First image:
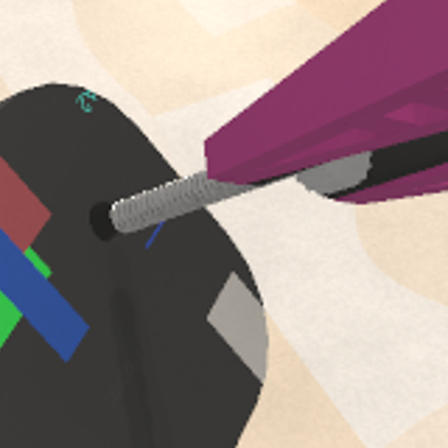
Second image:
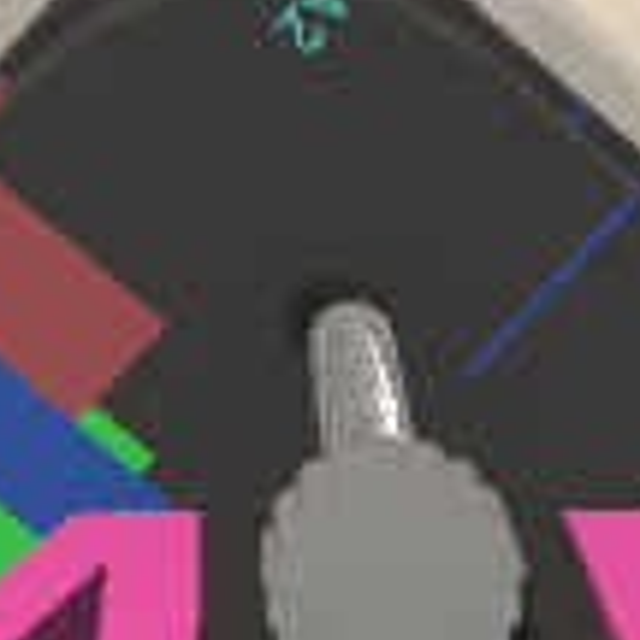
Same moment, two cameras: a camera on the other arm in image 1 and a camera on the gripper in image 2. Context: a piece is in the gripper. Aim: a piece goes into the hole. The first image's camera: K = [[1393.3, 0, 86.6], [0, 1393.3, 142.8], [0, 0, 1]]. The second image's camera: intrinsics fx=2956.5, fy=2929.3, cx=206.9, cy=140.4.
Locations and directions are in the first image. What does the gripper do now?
It's lined up and straight, so guide it straight in.
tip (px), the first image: x=122, y=217
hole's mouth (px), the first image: x=105, y=221
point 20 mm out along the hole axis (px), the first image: x=225, y=177
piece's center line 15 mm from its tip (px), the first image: x=212, y=185
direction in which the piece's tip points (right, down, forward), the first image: [-0.64, 0.27, 0.72]
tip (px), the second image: x=350, y=339
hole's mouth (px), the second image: x=337, y=323
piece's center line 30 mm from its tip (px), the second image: x=388, y=560
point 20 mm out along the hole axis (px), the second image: x=358, y=452
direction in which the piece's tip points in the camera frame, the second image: [0.00, -0.21, 0.98]
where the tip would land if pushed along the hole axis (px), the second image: x=348, y=325
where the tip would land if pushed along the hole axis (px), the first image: x=108, y=222
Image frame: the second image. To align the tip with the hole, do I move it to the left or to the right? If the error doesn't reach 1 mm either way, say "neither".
neither
